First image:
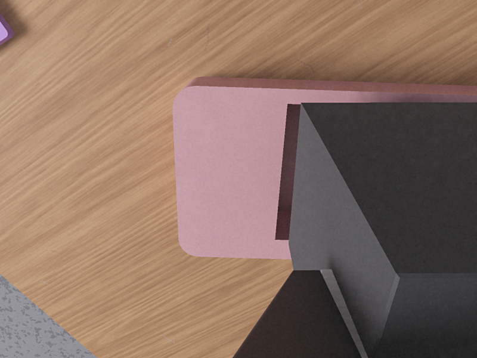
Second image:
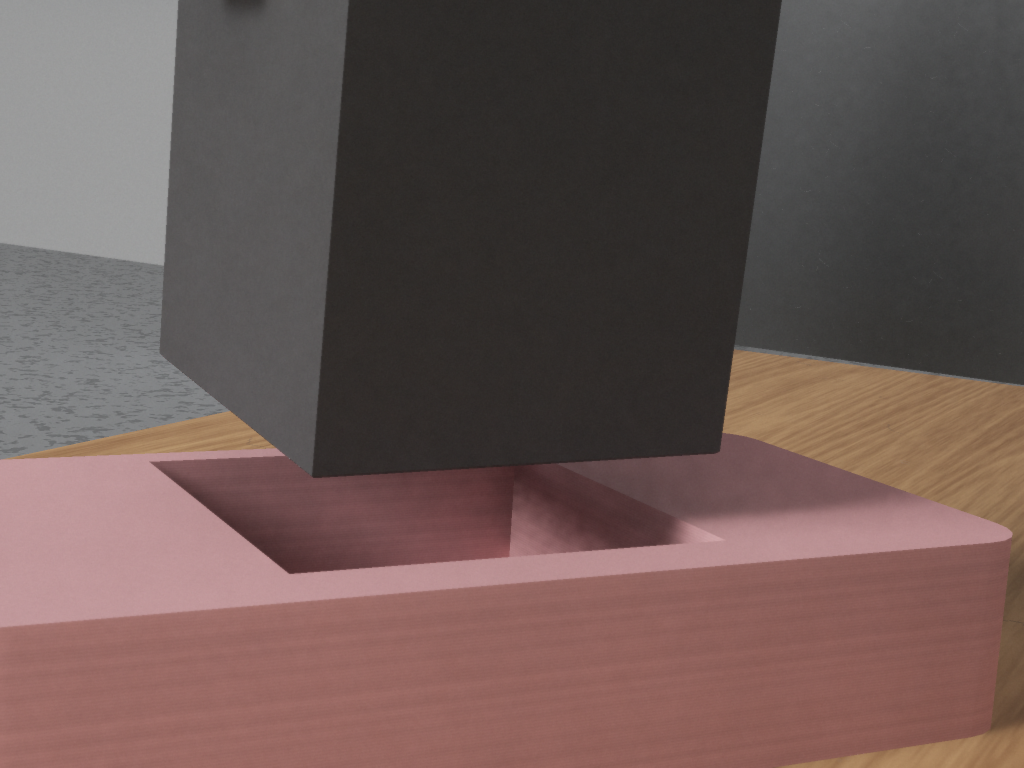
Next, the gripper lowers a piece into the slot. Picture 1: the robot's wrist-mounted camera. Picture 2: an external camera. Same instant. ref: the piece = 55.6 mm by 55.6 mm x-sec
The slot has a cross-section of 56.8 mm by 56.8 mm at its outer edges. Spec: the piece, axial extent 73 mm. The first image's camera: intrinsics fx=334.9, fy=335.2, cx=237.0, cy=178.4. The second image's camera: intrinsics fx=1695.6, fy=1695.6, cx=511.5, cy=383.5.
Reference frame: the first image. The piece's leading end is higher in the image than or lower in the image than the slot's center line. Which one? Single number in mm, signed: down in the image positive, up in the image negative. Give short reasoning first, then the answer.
Leading end at (373, 180), slot at (354, 180)
Gap along the axis ≈ 11.7 mm
Pushed straight in, it lands at (362, 168)
Its miss has a component of 12.1 px up in the image
Scale that way ≈ 2.43 px/mm
Offset = 12.1 / 2.43 = 5.0 mm
Answer: -5.0
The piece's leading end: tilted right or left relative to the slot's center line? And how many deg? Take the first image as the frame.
0 degrees
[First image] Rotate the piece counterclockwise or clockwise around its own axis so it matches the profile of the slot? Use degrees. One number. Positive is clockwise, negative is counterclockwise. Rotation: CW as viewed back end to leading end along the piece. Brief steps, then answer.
Across its leading end, its midline runs from (293, 180) to (453, 180)
Matched to the slot, that would run from (294, 178) to (453, 183)
So it's rolled about 2° counterclockwise
Answer: 2
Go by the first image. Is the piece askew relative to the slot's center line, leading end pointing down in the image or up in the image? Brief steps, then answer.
Leading end at (373, 180)
50 mm back along its center line: (453, 293)
If it were straight, that would be at (460, 277)
The difference has a component of 17.2 px down in the image
At about 3.87 px/mm, that's 17.2 / 3.87 = 4.4 mm
Its back end leans asin(4.4 / 50) = 5° that way, so its leading end points up in the image
Answer: Up
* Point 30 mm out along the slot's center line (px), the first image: (384, 220)
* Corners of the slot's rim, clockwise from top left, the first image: (287, 103), (448, 109), (409, 243), (274, 239)
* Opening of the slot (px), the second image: (422, 498)
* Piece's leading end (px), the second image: (427, 403)
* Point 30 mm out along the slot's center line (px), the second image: (434, 269)
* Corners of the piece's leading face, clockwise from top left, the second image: (159, 356), (510, 348), (719, 454), (311, 479)
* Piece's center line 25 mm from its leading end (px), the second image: (444, 216)
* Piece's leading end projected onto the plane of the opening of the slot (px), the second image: (422, 489)
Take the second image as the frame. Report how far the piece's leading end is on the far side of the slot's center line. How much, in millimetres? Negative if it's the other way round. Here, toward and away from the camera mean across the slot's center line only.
5.6
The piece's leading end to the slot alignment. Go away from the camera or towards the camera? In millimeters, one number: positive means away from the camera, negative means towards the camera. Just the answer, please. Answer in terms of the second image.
-5.6
